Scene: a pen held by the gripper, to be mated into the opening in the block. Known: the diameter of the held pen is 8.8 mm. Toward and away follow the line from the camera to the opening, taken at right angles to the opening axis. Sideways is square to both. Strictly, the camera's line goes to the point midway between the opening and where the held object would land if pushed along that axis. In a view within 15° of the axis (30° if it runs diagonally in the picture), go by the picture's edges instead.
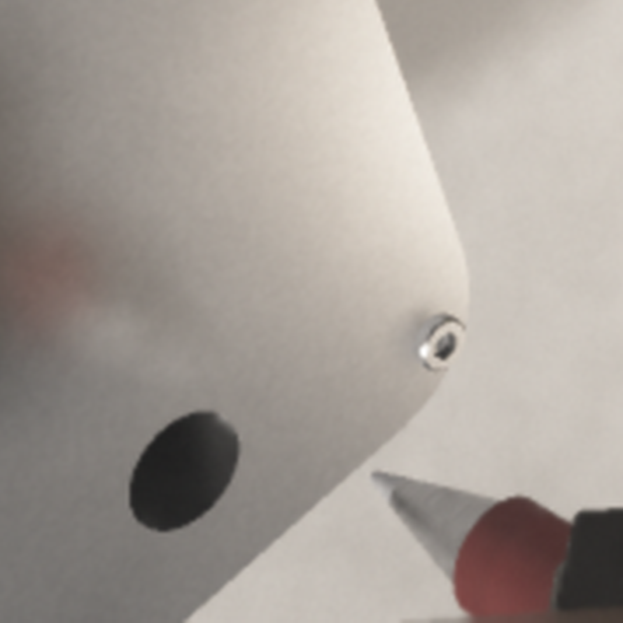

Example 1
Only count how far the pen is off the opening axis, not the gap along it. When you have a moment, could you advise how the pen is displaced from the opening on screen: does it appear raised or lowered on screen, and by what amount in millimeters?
Raised, 8 mm
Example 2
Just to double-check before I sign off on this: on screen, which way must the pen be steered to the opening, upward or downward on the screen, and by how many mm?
Downward, 8 mm
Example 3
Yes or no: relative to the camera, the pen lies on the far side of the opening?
Yes
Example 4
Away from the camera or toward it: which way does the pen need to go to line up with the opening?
toward
